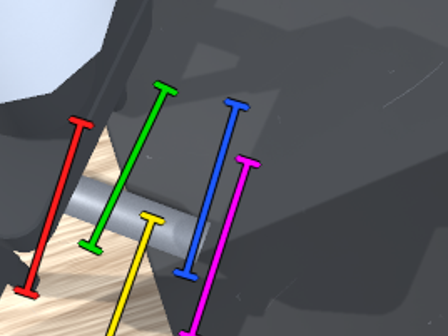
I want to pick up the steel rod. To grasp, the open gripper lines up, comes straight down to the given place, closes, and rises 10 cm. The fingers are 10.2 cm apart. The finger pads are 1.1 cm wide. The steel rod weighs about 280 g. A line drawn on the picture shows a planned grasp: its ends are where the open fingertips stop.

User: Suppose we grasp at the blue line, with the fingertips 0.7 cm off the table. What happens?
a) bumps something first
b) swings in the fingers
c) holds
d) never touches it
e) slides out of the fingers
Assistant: c
